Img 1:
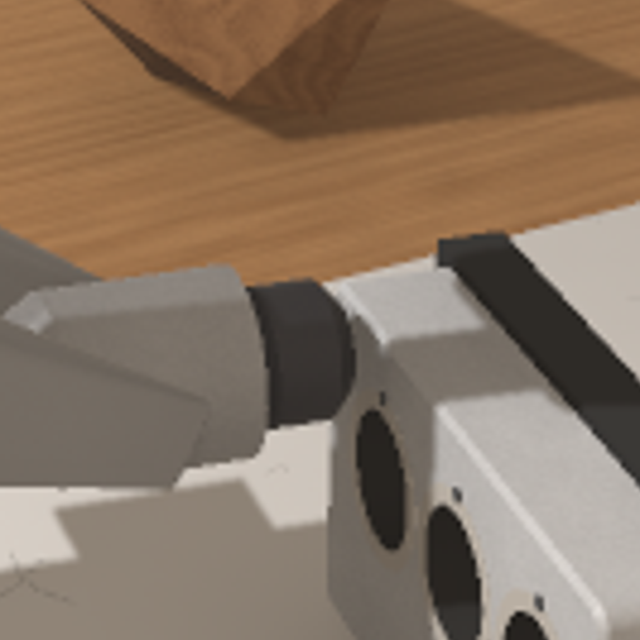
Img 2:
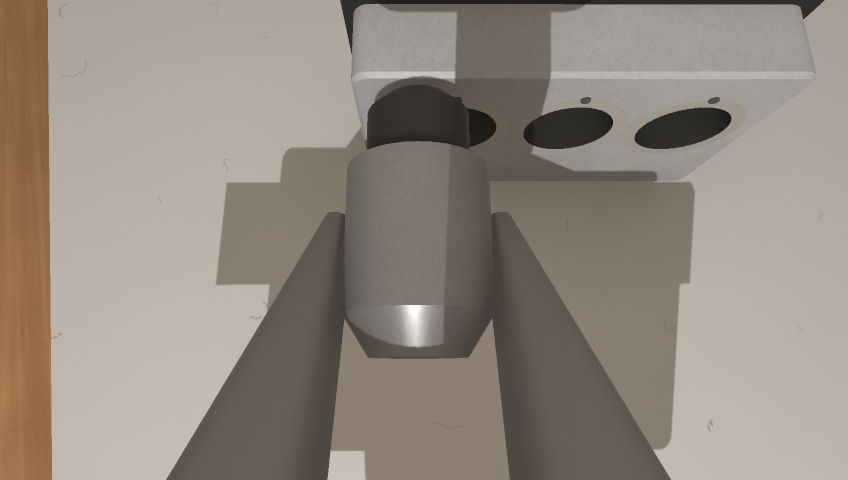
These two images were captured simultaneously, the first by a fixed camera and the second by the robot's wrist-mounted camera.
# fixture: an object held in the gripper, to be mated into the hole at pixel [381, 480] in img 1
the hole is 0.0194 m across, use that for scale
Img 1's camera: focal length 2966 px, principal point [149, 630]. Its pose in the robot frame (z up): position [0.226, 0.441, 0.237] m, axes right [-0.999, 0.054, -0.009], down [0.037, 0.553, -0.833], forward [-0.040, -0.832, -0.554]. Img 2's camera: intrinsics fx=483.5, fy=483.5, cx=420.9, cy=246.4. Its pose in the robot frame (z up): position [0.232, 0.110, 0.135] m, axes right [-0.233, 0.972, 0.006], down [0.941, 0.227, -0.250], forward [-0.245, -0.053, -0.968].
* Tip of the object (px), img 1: [338, 346]
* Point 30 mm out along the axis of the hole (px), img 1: [164, 515]
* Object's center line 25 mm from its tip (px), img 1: [155, 374]
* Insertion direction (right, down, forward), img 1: [0.96, -0.17, 0.24]
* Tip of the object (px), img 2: [418, 104]
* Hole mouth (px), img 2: [452, 130]
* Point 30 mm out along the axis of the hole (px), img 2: [455, 260]
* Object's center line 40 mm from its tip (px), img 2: [418, 317]
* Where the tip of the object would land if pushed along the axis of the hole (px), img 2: [418, 87]
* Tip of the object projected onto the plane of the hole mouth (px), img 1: [364, 342]
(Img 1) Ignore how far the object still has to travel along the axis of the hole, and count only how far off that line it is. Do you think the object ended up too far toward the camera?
Yes
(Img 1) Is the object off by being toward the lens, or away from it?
Toward the lens, 2.0 mm.
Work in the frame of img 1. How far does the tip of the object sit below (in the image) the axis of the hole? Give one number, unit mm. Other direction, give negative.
-18.3
